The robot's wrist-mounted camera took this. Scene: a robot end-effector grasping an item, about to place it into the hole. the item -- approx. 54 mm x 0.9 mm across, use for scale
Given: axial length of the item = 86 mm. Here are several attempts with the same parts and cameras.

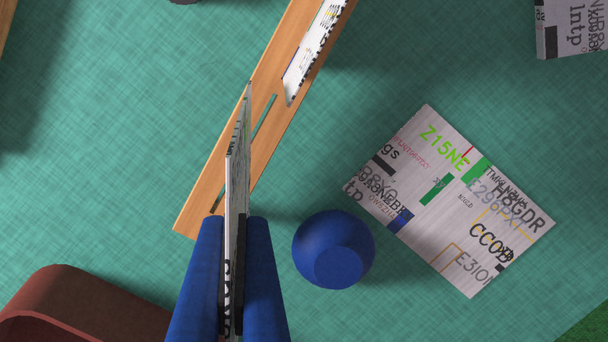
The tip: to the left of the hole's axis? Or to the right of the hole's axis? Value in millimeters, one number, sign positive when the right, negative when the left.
3
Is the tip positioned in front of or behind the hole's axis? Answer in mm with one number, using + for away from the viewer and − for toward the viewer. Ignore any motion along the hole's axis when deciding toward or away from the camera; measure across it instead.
-7
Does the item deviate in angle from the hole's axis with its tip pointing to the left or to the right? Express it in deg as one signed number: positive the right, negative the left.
0
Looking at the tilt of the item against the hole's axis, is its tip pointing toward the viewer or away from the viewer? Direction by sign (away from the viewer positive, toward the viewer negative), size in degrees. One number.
0
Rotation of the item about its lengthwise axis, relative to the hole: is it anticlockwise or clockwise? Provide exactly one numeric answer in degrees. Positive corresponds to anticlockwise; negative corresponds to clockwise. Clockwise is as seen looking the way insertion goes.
27

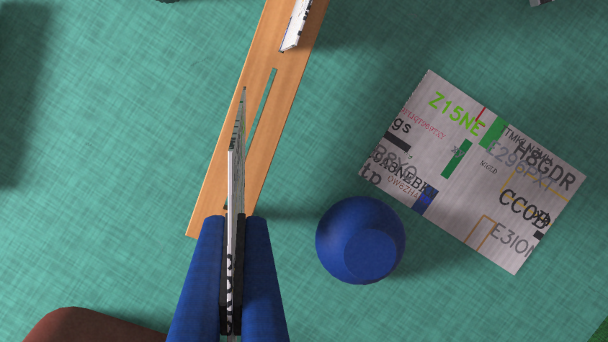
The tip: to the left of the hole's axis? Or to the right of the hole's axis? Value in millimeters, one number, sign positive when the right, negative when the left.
-2
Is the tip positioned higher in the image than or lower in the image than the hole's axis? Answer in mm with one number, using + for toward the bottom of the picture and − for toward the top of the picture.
7
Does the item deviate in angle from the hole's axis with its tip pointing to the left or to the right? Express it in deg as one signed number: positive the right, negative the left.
2
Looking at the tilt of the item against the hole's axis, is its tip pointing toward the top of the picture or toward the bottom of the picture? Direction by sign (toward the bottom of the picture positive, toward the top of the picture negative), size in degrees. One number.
-5
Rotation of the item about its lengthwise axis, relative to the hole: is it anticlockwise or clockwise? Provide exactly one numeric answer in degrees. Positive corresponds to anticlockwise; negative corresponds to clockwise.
18

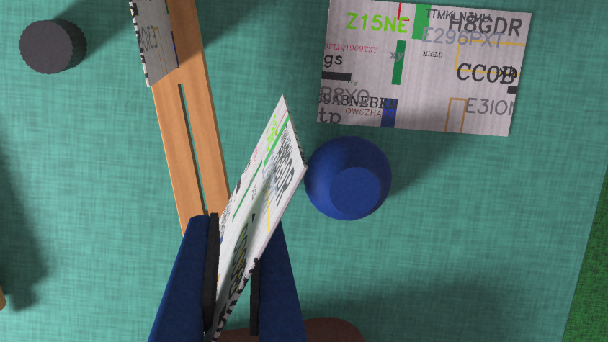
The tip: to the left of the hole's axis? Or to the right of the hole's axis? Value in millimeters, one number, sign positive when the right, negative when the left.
20
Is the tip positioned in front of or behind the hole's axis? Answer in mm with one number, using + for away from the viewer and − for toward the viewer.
-8
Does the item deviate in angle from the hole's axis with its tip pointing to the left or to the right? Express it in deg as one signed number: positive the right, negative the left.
1
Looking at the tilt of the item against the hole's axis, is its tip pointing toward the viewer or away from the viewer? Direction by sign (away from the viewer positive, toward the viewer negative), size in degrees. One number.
1
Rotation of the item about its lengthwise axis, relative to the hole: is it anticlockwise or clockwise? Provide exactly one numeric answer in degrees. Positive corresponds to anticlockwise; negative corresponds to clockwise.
-35

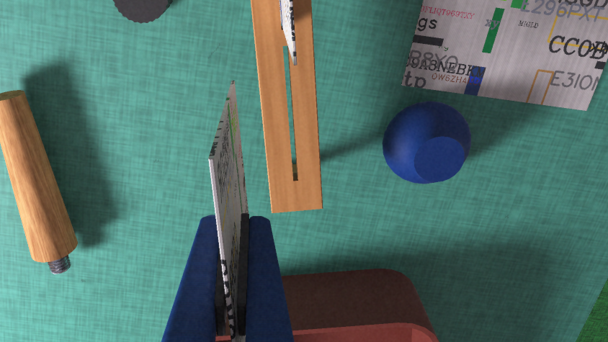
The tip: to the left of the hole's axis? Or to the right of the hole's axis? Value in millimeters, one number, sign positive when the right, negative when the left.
-19
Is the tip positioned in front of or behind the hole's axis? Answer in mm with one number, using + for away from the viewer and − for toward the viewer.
4
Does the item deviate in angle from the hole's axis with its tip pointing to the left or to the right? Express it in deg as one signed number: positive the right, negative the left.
0
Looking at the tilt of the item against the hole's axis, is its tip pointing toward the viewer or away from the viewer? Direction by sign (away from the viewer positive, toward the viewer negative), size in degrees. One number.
8
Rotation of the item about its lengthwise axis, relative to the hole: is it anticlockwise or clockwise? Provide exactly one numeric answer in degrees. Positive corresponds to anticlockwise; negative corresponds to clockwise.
0

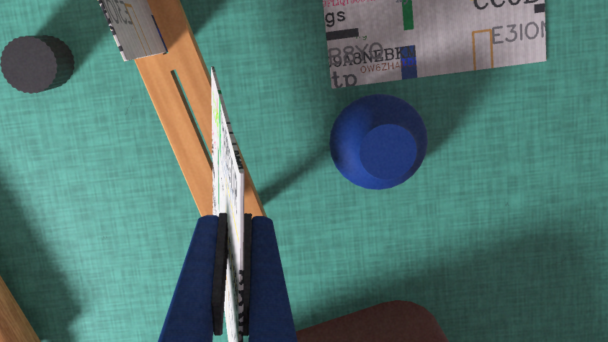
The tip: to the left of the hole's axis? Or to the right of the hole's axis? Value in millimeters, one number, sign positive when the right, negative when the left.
4
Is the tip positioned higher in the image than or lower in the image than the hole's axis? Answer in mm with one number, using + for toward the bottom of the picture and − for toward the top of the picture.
-1
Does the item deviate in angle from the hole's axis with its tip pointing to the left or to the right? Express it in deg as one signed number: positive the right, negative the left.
-9
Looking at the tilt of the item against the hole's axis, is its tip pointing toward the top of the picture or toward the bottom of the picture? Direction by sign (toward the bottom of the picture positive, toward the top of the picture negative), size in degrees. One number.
-8
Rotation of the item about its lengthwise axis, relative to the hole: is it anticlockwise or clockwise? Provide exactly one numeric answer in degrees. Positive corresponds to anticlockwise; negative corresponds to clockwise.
-22

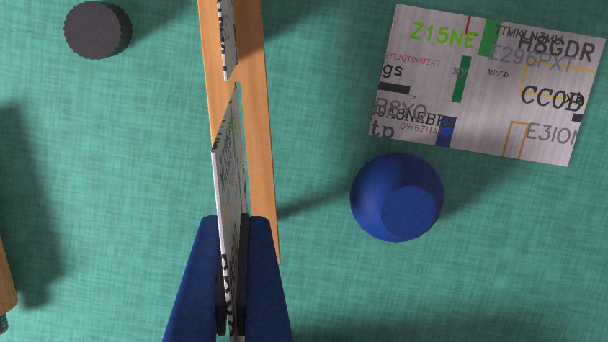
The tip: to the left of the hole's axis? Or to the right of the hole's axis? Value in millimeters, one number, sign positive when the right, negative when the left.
0
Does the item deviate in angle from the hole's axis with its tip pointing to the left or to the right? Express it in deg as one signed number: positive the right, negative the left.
0
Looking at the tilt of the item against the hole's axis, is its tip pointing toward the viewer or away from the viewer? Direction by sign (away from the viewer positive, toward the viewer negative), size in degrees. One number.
0
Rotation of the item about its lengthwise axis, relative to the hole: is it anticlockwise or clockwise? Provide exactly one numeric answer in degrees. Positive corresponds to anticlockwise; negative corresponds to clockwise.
0

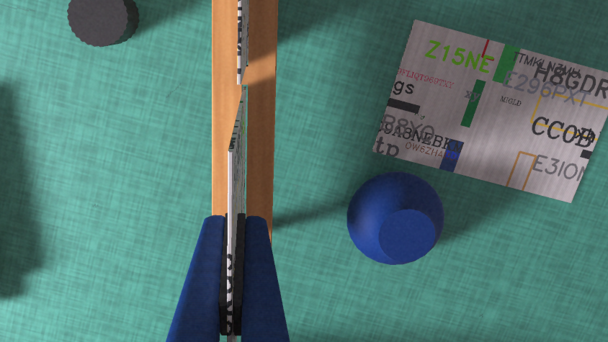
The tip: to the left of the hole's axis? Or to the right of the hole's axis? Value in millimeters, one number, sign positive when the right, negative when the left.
0
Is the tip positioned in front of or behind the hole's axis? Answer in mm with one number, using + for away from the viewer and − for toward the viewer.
0
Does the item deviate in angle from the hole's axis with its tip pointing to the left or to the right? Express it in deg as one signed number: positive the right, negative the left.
0
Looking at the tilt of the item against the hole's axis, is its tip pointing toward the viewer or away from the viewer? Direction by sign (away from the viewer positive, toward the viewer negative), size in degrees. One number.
0
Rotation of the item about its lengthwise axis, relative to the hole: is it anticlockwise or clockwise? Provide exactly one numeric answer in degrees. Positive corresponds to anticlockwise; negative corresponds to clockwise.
0

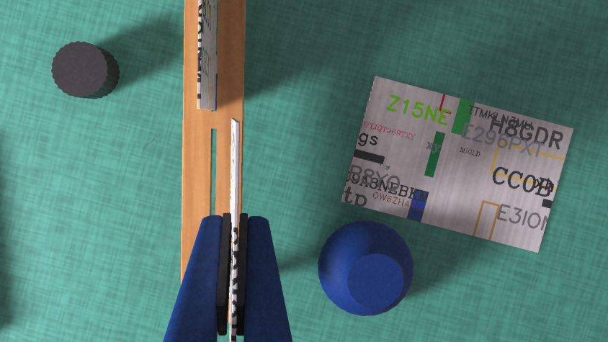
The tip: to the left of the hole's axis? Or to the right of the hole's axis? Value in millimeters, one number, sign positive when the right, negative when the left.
7
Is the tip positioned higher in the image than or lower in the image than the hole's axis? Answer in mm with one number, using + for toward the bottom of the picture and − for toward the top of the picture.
-4
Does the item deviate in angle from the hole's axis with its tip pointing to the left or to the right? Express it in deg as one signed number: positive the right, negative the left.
-3
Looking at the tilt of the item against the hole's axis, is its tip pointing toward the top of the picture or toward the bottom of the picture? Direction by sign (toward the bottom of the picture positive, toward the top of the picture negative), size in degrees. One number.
0
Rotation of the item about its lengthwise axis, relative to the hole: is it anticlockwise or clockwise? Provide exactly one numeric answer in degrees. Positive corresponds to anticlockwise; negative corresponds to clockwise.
0
